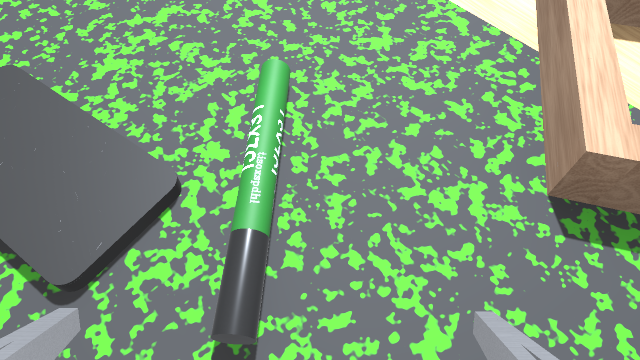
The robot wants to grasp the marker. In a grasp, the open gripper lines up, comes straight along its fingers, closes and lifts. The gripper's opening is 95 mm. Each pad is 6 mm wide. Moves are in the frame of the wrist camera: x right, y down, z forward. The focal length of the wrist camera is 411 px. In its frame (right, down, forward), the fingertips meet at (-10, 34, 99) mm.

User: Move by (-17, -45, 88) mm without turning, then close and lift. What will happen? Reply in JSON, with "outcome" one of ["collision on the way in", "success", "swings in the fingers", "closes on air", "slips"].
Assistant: {"outcome": "success"}

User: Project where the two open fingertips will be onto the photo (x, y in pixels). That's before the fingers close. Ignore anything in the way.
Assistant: (155, 154) and (364, 156)

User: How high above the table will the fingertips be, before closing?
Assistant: 12 mm
